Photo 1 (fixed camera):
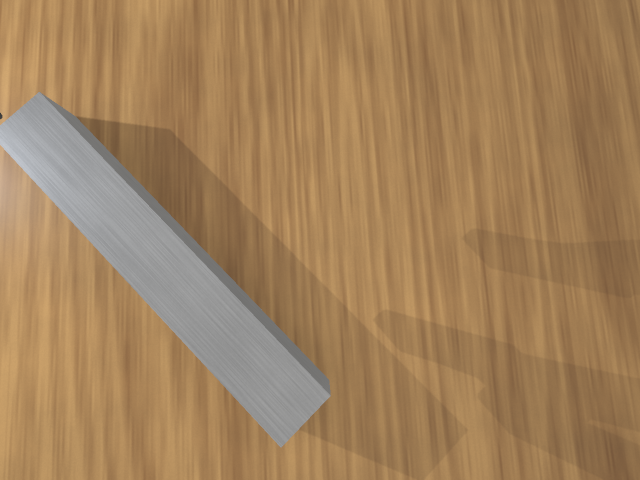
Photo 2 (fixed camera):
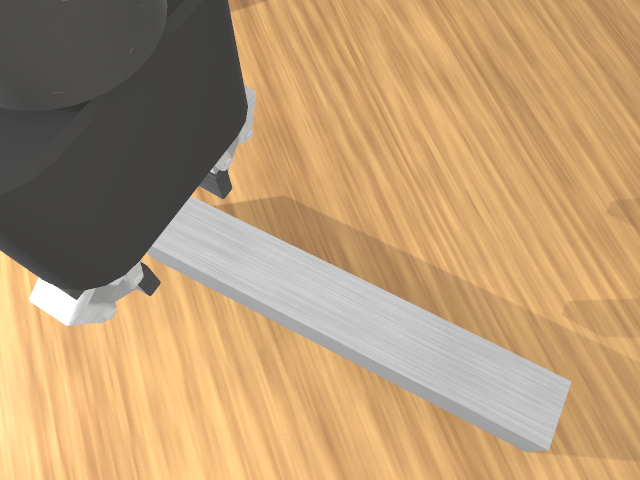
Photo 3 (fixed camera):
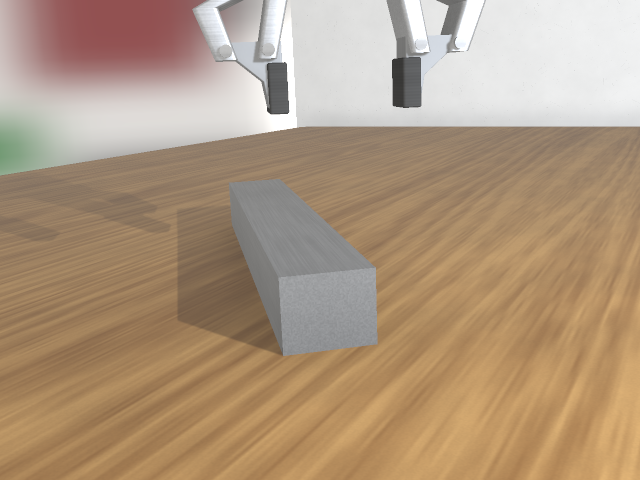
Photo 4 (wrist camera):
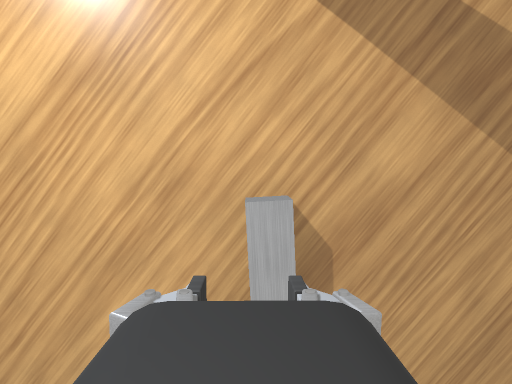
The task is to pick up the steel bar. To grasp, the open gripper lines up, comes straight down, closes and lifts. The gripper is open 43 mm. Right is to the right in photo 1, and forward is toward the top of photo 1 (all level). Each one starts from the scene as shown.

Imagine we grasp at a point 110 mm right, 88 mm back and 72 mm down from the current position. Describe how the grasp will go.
It swings in the fingers, since they grip too far from its center of mass.

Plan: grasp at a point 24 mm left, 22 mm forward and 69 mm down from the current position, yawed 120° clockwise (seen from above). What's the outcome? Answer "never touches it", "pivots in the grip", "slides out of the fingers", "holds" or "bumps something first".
slides out of the fingers

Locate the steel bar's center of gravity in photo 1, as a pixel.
[165, 260]

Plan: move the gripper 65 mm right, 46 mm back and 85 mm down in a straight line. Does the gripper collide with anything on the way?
Yes

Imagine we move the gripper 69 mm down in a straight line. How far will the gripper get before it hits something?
About 52 mm

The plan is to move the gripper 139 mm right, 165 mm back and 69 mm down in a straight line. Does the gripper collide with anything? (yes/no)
yes
